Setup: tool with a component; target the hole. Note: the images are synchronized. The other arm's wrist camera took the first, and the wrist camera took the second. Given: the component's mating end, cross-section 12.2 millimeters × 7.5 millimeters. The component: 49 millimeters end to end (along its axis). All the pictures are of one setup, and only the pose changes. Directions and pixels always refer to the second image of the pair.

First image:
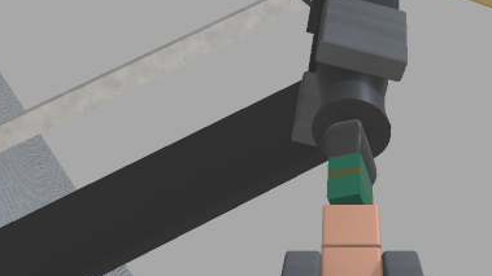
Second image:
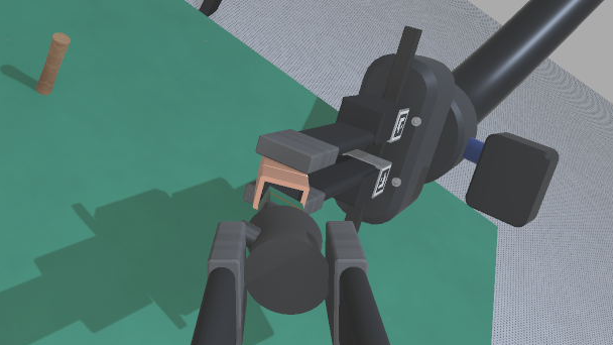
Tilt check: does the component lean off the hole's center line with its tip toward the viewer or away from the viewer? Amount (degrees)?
0 deg
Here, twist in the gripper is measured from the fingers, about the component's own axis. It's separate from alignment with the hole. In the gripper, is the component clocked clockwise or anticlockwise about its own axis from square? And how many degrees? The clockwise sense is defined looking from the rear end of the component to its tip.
30 deg clockwise
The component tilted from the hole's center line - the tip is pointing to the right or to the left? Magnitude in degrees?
3 deg left
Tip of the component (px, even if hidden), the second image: (280, 203)
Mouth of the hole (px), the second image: (280, 197)
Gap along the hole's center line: 5.5 mm

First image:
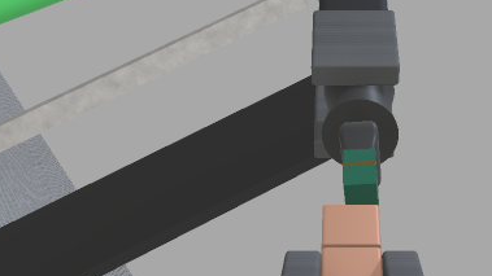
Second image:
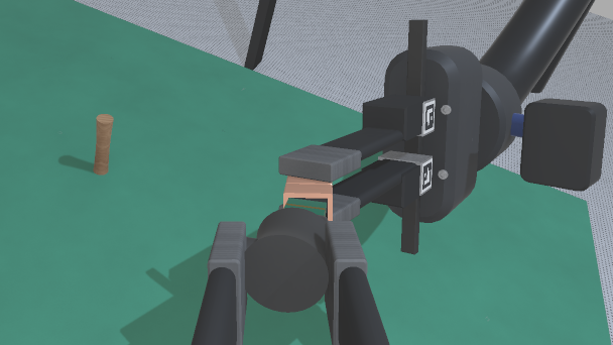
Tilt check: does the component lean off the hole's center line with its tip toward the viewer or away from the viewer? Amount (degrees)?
0 deg
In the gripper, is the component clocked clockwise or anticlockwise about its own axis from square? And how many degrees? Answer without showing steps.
5 deg clockwise
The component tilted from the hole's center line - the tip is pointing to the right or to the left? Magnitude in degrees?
5 deg right
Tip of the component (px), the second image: (306, 210)
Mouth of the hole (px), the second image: (307, 210)
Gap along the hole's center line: 8.4 mm

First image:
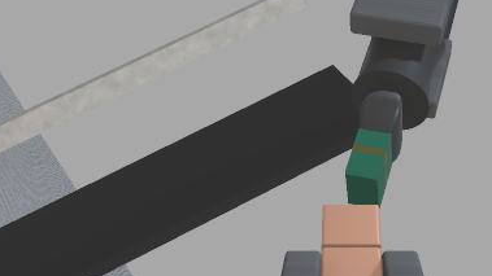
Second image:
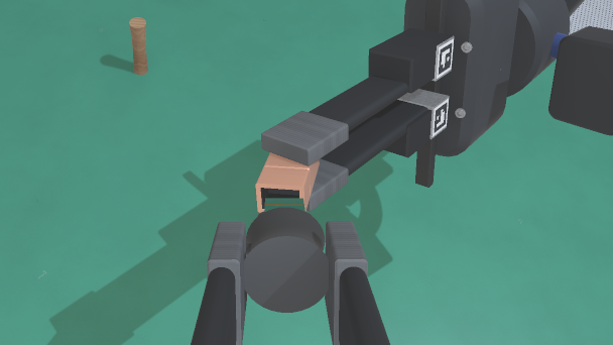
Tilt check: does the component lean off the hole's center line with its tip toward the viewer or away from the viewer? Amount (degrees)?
19 deg away
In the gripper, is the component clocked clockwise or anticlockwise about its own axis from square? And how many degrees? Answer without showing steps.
1 deg clockwise
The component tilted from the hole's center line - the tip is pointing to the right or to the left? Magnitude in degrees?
7 deg left
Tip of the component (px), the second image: (284, 208)
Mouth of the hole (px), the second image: (280, 199)
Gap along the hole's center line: 9.0 mm
